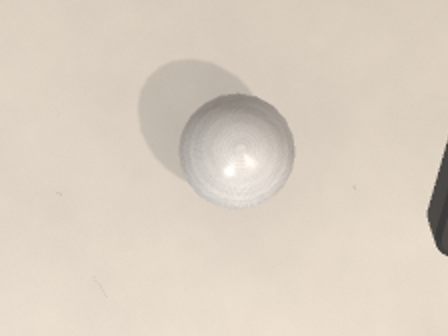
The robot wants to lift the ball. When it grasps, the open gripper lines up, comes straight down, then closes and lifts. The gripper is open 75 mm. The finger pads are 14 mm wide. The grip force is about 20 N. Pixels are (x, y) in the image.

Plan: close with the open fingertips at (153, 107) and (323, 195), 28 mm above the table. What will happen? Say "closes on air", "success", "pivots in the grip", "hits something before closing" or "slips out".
success
